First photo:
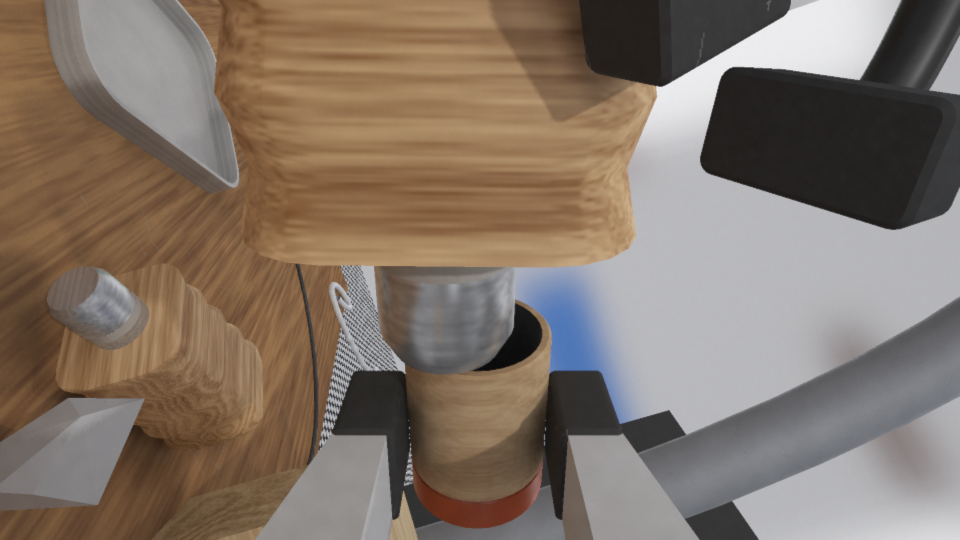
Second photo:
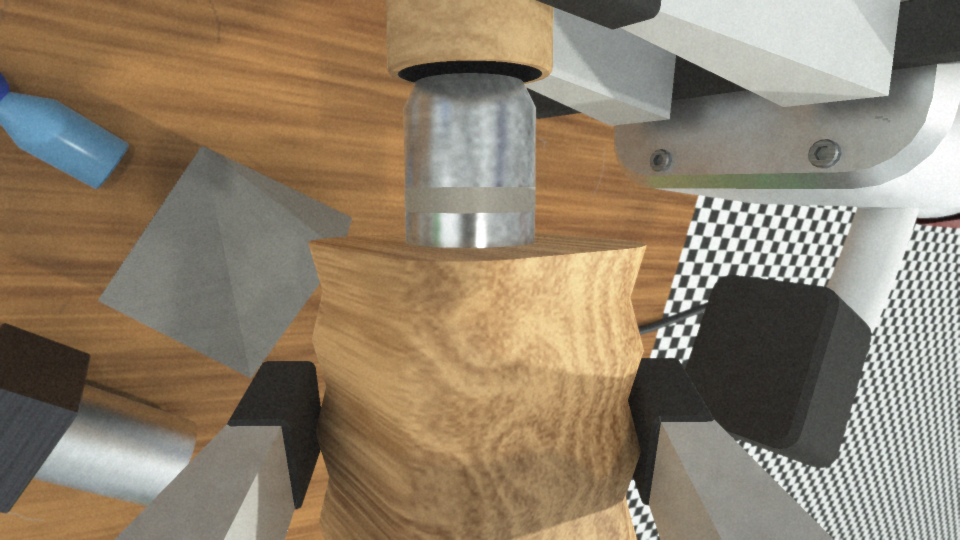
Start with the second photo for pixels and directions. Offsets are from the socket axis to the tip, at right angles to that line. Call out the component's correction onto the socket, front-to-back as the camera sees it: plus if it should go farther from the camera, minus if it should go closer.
-5 mm

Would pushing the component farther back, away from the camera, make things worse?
Yes
